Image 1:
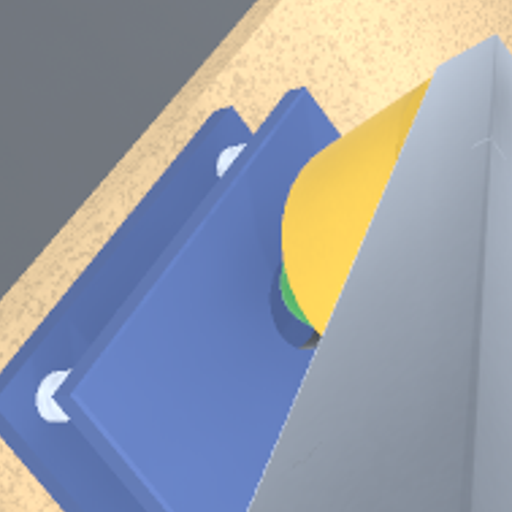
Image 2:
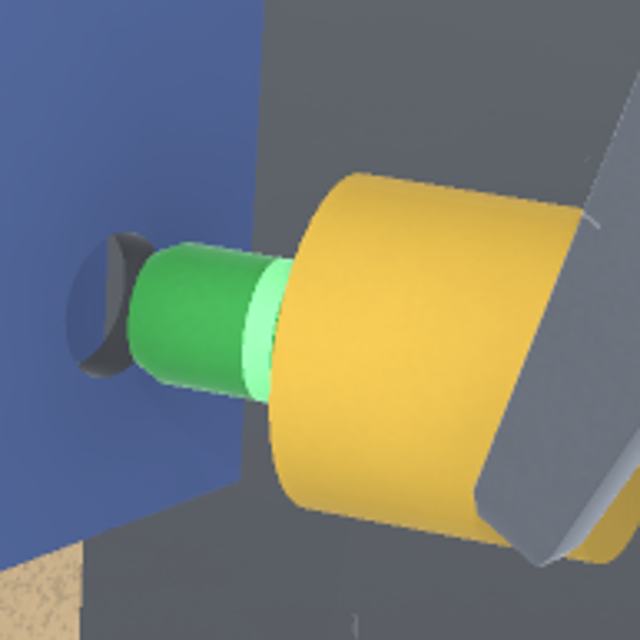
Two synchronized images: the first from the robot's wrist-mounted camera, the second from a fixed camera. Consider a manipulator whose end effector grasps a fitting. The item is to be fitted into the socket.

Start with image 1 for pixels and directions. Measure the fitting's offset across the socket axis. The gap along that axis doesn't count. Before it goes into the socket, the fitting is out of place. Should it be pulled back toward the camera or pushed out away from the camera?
Pushed out

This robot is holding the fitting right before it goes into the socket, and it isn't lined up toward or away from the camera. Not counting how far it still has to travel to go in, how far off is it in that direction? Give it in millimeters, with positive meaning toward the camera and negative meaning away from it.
+1 mm

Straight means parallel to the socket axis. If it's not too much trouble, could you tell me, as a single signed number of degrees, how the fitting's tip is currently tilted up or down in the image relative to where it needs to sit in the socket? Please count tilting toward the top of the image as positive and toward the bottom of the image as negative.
-11°

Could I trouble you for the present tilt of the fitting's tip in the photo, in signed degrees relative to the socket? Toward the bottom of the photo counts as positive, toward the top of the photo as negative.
+11°

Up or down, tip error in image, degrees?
Down 11°

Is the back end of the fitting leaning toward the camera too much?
Yes

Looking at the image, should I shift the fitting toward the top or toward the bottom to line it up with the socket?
Shift it toward the bottom of the image.

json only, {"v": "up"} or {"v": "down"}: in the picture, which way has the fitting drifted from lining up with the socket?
{"v": "up"}

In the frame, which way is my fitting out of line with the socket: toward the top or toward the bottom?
top
